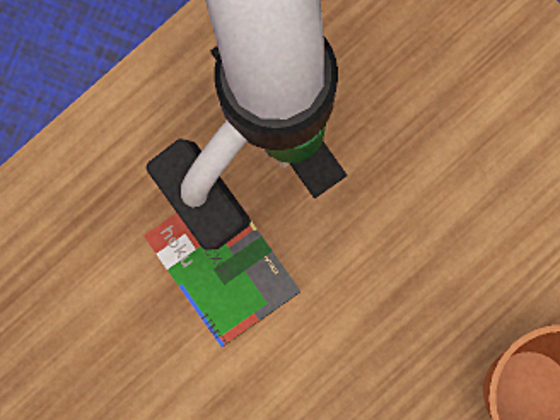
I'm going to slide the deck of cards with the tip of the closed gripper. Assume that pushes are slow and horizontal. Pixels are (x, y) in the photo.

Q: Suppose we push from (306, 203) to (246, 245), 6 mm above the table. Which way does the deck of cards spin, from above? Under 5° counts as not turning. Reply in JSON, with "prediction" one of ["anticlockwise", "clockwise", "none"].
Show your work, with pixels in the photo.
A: In the photo, it goes mostly left.
The center of mass is at (222, 264).
The push's line passes through the center of mass.
Pushing left, through the center of mass, slides it with almost no turn.
Answer: {"prediction": "none"}
